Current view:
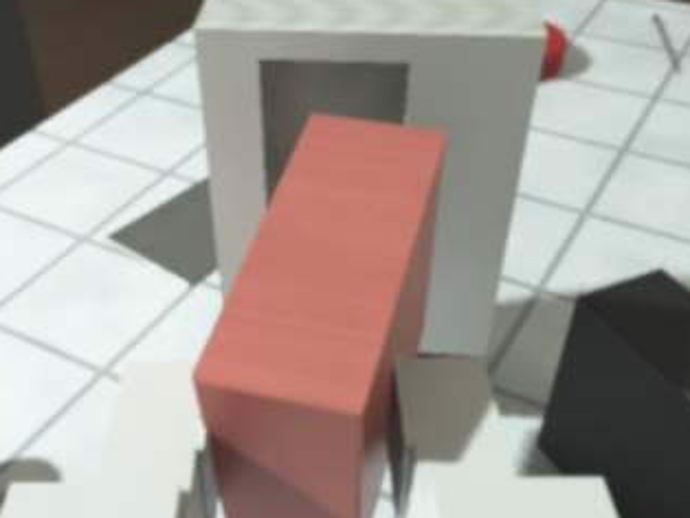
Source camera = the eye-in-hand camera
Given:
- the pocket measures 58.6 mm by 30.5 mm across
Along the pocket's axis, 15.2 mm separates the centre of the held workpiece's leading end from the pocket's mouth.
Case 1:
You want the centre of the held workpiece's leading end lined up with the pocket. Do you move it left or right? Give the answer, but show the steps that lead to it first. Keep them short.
Leading end at (374, 229), pocket at (332, 188)
Gap along the axis ≈ 15.2 mm
Pushed straight in, it lands at (377, 190)
Its miss has a component of 45.2 px right
Scale that way ≈ 4.46 px/mm
Offset = 45.2 / 4.46 = 10.1 mm
Answer: left
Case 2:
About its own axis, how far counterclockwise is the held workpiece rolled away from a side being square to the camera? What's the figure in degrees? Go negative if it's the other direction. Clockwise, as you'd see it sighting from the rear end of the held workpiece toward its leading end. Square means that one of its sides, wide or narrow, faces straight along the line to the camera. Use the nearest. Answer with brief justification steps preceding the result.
Across its leading end, its midline runs from (318, 220) to (432, 238)
Square to the camera, that would run from (319, 211) to (429, 248)
So it's rolled about 13° counterclockwise
Answer: +13
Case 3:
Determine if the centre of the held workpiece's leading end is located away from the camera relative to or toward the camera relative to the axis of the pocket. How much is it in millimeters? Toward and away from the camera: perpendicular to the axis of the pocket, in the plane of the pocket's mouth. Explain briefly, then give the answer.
Leading end at (374, 229), pocket at (332, 188)
Gap along the axis ≈ 15.2 mm
Pushed straight in, it lands at (377, 190)
Its miss has a component of 2.4 px toward the camera
Scale that way ≈ 3.88 px/mm
Offset = 2.4 / 3.88 = 0.6 mm
Answer: 0.6 mm toward
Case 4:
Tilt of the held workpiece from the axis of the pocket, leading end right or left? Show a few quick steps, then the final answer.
Leading end at (374, 229)
50 mm back along its center line: (310, 415)
If it were straight, that would be at (361, 399)
The difference has a component of 48.4 px left
At about 5.76 px/mm, that's 48.4 / 5.76 = 8.4 mm
Its rear end leans asin(8.4 / 50) = 10° that way, so its leading end points right
Answer: right
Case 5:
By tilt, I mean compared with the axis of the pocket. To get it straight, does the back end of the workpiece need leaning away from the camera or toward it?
Toward the camera
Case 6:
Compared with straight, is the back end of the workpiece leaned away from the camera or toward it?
Away from the camera
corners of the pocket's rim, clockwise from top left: (258, 58), (410, 62), (392, 293), (270, 287)
